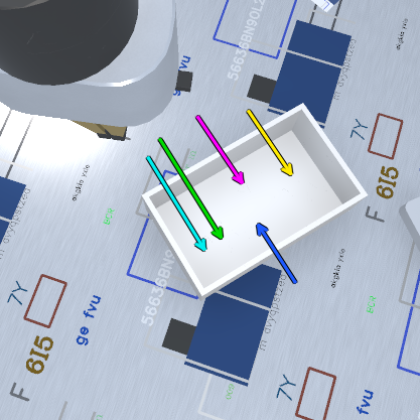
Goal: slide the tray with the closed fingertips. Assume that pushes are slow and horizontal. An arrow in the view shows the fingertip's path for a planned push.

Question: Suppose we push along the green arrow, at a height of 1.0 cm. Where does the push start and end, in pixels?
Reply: From [160, 139] to [220, 237]

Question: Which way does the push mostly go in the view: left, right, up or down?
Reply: down

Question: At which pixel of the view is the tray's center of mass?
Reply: [250, 204]

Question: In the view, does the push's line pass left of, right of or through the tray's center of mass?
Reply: Left of it

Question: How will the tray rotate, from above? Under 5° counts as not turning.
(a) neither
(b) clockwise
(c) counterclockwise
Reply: c
